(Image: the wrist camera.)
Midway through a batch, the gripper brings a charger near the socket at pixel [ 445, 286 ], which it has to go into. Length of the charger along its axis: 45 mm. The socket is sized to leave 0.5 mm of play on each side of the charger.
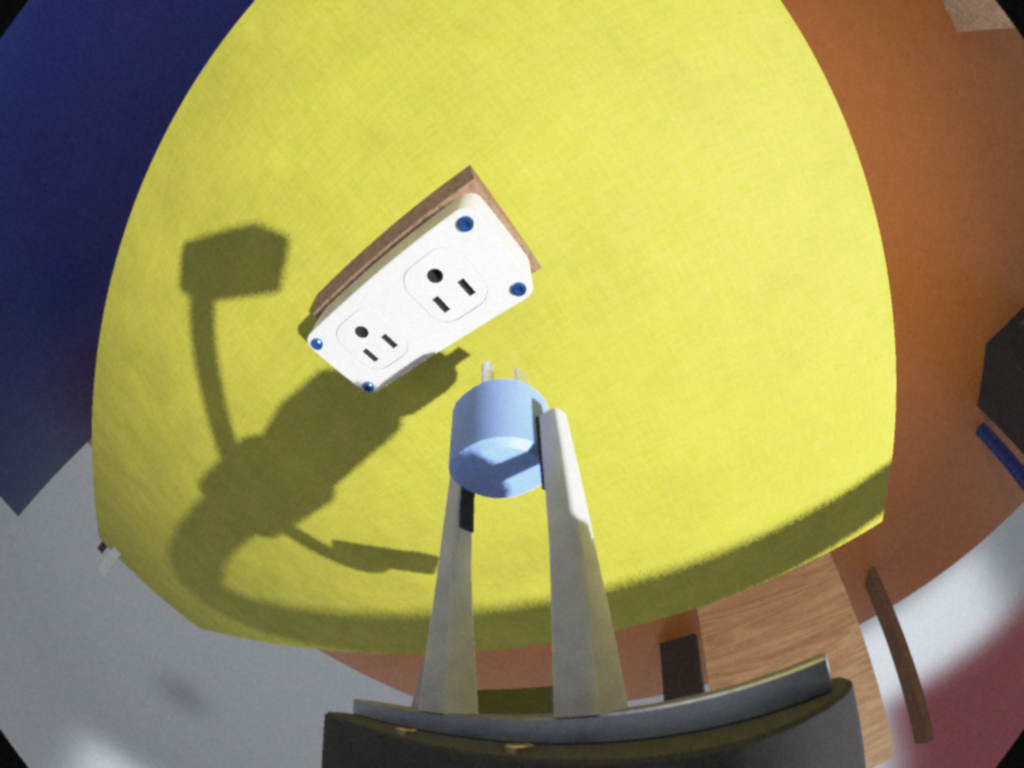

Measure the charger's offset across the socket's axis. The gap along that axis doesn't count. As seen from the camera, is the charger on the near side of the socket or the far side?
far
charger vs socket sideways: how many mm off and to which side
23.4 mm, right
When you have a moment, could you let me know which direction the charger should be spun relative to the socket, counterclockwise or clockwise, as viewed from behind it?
Clockwise
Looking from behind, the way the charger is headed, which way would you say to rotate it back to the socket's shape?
Clockwise.
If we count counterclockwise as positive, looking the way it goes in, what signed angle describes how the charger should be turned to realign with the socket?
-8°
